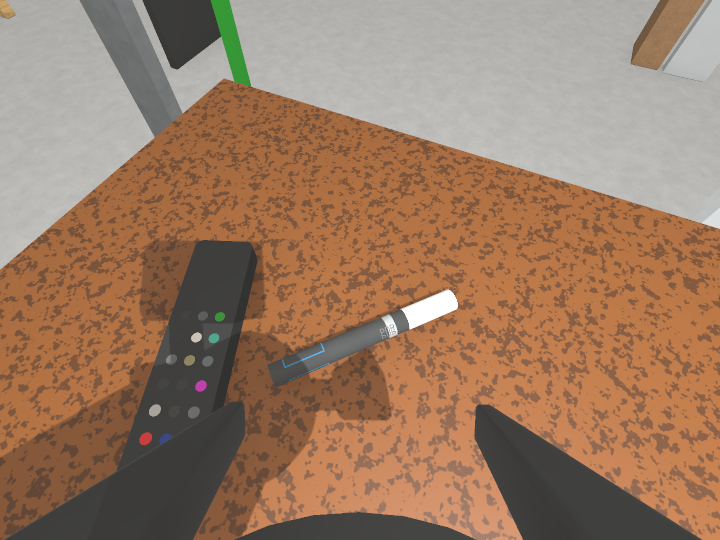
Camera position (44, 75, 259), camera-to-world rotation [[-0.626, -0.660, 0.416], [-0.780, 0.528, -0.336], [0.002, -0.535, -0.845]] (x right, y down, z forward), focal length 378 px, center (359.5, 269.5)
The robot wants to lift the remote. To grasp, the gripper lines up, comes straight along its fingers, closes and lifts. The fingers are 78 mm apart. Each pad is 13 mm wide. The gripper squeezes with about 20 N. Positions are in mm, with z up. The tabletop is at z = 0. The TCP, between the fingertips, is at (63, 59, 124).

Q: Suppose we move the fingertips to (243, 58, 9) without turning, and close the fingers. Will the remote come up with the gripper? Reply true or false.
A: true

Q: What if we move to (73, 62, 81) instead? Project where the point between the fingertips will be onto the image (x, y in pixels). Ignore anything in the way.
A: (341, 426)
